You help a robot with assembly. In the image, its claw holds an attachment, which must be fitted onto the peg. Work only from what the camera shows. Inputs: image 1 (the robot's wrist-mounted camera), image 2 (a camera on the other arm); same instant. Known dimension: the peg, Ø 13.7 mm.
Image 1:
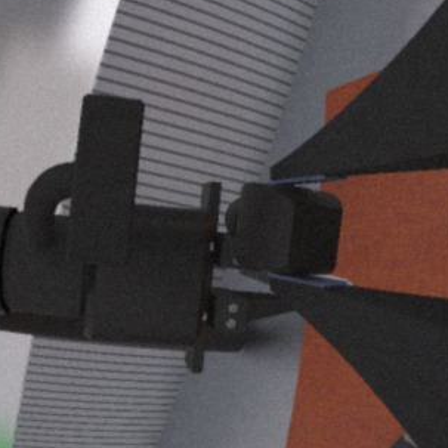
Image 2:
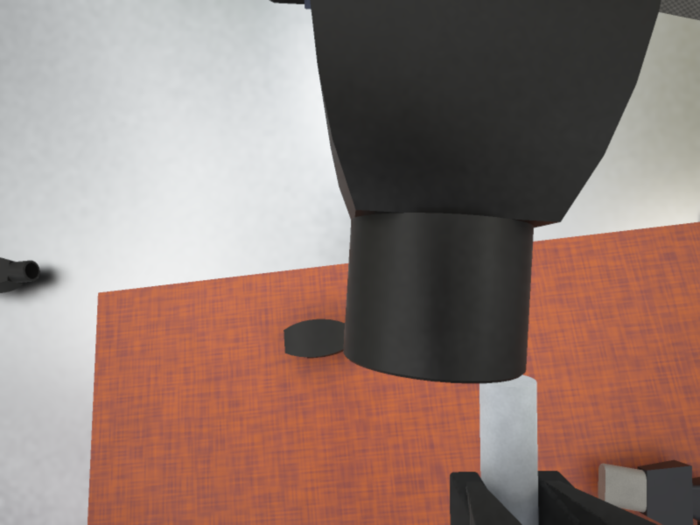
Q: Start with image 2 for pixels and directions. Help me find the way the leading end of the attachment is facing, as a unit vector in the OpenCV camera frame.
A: [-0.06, 1.00, -0.01]
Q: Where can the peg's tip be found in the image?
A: [507, 379]
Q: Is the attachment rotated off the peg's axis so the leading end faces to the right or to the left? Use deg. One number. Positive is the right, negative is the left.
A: -4
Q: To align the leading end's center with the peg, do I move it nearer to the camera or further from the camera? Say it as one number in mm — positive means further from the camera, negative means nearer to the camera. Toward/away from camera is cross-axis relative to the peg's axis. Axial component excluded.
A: 69.0
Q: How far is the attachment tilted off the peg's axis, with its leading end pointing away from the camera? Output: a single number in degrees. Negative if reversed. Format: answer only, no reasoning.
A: -2
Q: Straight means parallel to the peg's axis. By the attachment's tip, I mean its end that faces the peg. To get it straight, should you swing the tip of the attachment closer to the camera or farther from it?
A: farther
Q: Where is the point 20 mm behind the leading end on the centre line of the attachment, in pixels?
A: [441, 176]
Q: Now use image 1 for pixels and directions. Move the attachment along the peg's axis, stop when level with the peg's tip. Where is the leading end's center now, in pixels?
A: [232, 218]
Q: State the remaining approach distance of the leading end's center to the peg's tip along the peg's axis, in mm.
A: 19.2 mm
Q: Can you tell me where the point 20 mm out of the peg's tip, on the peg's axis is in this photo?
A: [363, 298]
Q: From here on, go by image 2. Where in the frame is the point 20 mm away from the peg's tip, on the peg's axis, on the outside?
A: [506, 301]
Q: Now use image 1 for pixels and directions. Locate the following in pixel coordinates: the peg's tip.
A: [342, 292]
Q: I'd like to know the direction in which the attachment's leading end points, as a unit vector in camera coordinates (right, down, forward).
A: [-0.18, -0.07, 0.98]
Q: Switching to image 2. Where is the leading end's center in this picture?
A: [430, 360]
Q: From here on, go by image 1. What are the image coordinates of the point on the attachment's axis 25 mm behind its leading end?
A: [267, 224]
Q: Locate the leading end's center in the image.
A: [245, 219]
